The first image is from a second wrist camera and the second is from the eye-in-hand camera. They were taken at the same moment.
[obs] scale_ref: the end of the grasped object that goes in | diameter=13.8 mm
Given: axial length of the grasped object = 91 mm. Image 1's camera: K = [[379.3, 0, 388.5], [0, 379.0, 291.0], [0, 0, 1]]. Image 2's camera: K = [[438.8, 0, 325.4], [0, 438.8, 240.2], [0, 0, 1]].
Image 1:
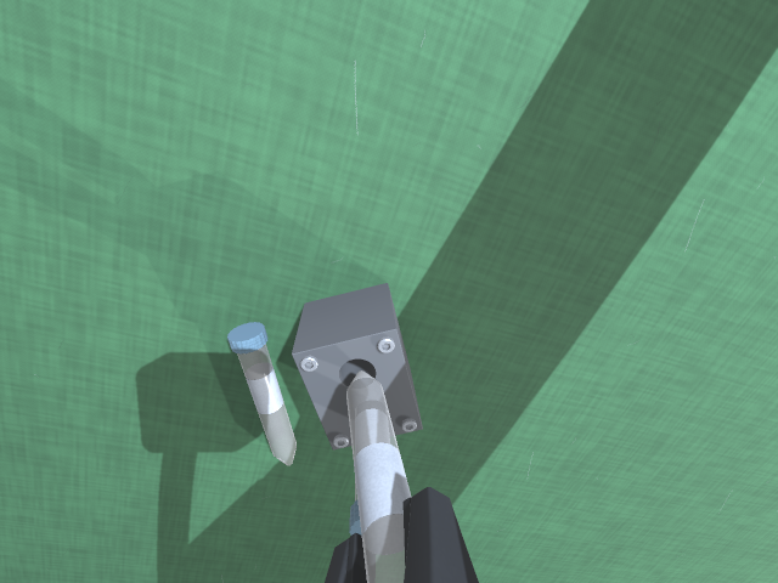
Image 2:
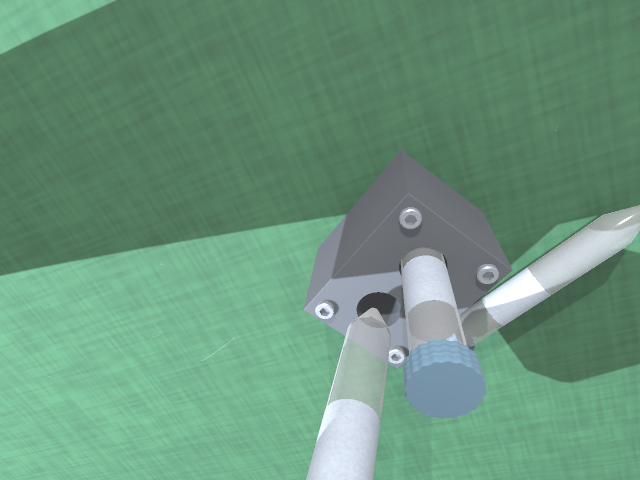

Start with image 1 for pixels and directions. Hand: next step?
Swing the grasped object's back end 5° to the left and 4° further from the camera, pivoting on its tip. Shift the grasped object 1.5 mm to the left and 1.1 mm further from the camera. Then slide it straight in.
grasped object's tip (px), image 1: [361, 374]
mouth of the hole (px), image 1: [357, 374]
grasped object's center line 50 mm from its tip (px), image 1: [380, 475]
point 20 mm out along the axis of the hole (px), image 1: [357, 409]
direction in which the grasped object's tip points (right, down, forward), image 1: [-0.17, -0.37, 0.91]
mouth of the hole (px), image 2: [378, 310]
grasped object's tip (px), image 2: [373, 311]
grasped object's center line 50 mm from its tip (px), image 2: [348, 436]
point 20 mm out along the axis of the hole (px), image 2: [379, 351]
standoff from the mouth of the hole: 1.6 mm
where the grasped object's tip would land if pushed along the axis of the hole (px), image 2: [373, 309]
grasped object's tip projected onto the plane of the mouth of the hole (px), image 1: [361, 371]
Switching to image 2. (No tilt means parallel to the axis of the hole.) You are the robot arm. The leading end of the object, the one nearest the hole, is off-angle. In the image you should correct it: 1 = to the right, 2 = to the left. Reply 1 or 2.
2
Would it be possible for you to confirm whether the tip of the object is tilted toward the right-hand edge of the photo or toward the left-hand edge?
It is tilted toward the right-hand edge.
